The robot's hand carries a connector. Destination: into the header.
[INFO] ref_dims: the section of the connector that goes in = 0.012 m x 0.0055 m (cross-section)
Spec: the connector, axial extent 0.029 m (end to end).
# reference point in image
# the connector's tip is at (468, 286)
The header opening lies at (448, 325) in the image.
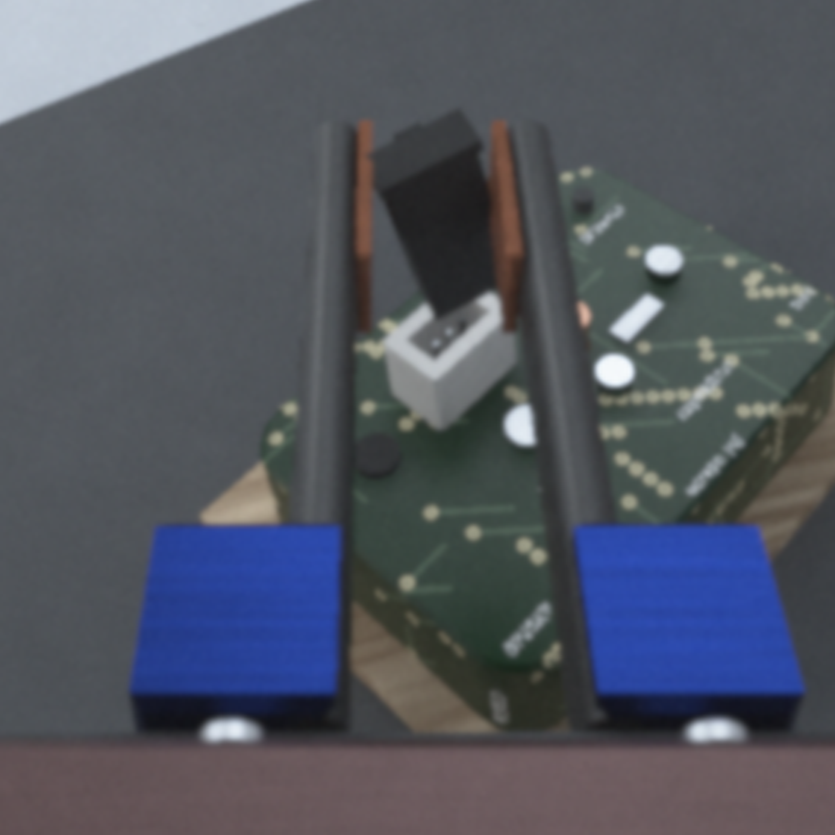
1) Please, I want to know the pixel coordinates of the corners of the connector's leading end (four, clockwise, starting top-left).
(419, 292), (498, 251), (517, 280), (436, 322)
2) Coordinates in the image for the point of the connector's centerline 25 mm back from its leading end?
(427, 170)
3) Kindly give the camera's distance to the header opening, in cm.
21.5 cm
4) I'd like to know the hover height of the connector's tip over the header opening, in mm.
27.6 mm
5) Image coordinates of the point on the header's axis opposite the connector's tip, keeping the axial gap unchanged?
(432, 199)
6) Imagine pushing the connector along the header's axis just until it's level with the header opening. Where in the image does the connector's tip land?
(481, 412)
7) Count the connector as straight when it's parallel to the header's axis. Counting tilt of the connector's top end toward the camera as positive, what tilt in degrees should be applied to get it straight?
-6°
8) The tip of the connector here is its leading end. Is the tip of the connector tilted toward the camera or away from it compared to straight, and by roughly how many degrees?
Away from the camera, 6°
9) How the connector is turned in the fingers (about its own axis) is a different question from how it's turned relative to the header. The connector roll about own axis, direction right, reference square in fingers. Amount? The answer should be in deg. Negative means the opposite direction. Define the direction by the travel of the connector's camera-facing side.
23
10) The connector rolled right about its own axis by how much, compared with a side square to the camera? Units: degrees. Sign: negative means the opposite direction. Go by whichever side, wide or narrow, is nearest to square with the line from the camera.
10
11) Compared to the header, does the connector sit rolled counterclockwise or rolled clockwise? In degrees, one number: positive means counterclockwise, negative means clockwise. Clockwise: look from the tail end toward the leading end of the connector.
-22
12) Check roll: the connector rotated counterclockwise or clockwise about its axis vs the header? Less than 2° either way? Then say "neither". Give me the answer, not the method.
clockwise
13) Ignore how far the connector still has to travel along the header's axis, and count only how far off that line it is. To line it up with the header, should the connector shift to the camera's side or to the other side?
the other side
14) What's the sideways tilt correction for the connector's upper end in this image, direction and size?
Right, 8°
